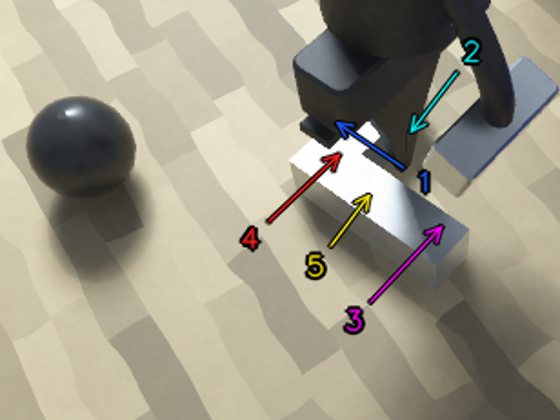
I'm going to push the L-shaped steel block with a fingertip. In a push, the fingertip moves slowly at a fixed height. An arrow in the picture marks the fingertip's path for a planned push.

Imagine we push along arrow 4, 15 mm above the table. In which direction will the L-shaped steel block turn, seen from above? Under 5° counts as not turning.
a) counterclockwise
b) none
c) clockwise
c
